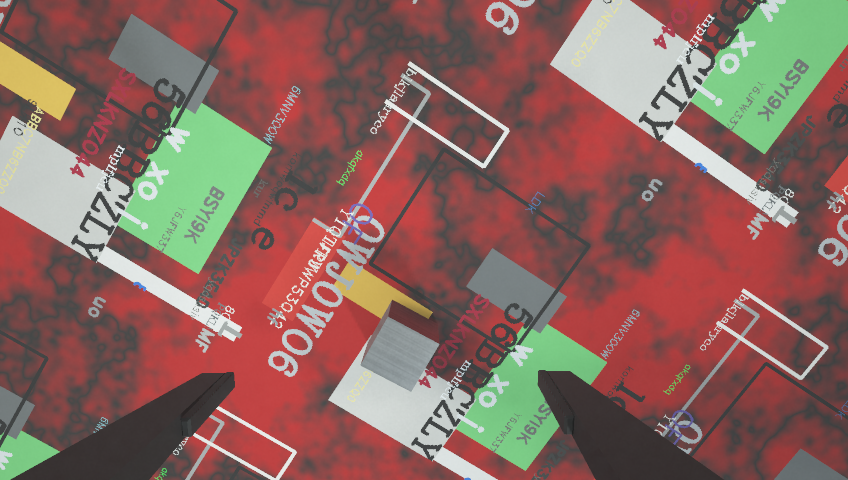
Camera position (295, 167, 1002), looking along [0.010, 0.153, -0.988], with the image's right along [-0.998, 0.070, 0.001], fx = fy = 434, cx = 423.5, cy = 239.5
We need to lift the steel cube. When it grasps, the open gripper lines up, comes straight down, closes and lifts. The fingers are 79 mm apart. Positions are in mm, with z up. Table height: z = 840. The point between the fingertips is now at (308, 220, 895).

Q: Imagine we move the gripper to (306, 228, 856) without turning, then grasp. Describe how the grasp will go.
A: It's held firmly, and lifts cleanly.

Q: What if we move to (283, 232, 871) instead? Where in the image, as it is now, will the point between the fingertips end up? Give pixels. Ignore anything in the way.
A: (474, 374)

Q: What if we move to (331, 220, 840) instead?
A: (338, 315)

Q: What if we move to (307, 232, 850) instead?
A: (401, 351)

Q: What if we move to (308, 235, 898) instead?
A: (392, 438)
